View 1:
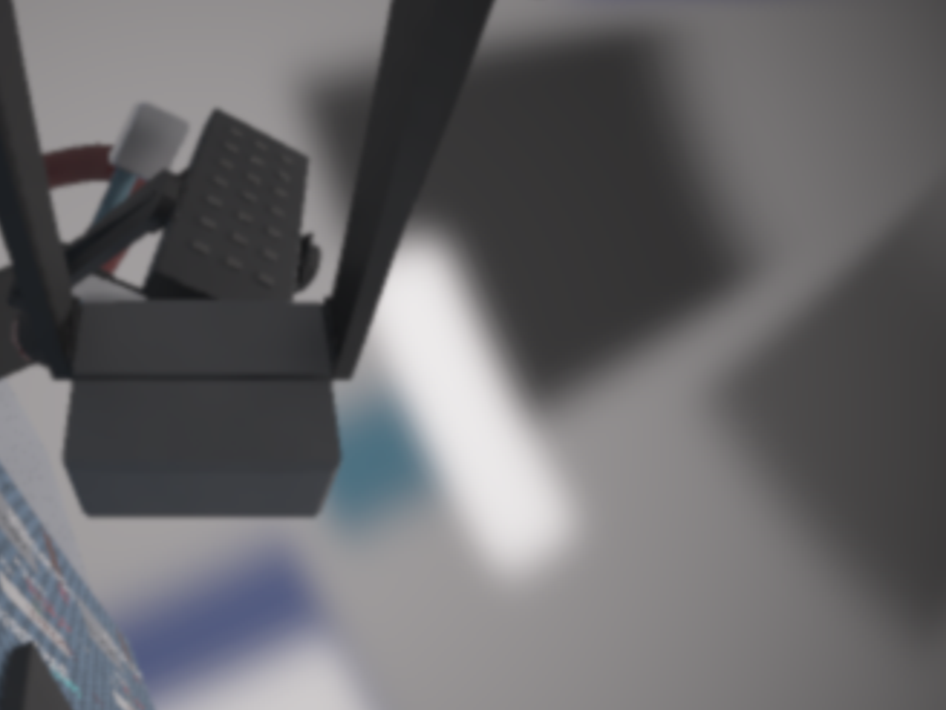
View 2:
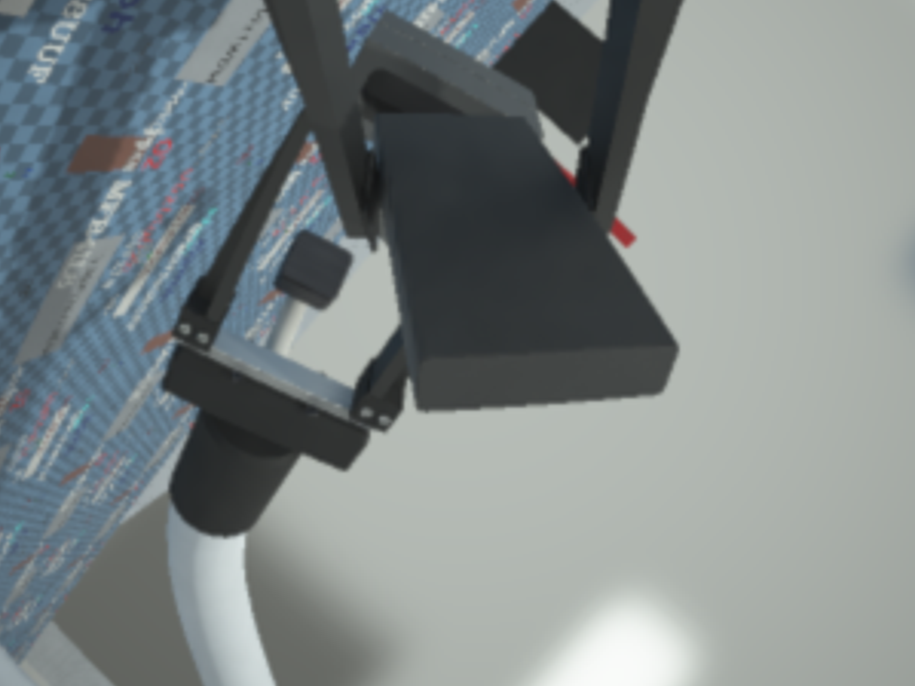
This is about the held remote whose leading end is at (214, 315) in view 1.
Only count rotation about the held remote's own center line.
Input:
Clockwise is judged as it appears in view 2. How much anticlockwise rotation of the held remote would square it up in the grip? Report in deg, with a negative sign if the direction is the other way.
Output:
7
